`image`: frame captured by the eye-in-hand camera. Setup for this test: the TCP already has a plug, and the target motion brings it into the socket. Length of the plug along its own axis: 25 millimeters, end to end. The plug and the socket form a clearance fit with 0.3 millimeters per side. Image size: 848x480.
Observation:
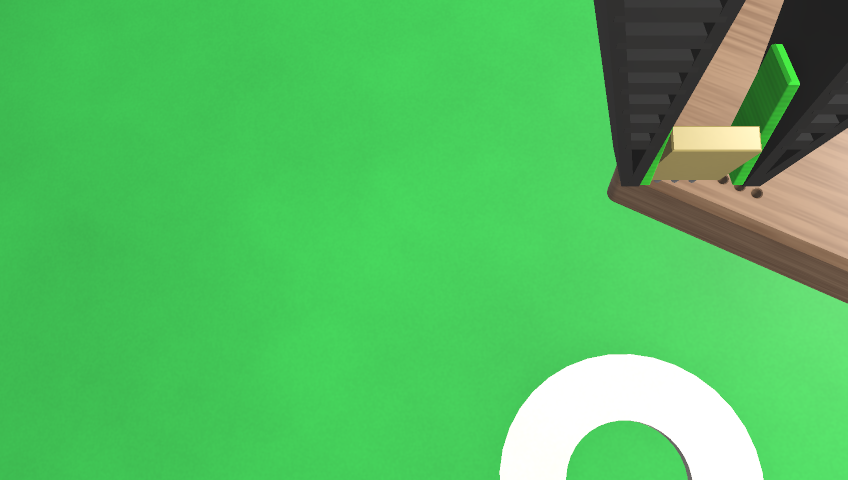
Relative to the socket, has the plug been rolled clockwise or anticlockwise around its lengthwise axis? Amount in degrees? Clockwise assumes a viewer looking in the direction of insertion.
anticlockwise, 27°
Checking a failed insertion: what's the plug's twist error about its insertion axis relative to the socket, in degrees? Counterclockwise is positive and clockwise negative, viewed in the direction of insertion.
27°
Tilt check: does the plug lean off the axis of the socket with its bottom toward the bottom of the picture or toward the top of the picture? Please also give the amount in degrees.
up, 3°
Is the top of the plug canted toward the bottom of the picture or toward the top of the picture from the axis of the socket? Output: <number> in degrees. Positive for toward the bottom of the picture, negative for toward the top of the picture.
3
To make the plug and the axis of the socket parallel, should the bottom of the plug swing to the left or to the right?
right
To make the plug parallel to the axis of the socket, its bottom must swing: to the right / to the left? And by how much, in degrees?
right, 8°
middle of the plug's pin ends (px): (665, 179)
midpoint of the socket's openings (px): (731, 182)
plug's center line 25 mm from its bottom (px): (715, 138)
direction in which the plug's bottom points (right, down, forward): [0.00, 0.19, 0.98]
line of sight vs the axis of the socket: 23°
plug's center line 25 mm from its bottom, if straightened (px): (693, 133)
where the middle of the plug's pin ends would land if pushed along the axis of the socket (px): (663, 182)
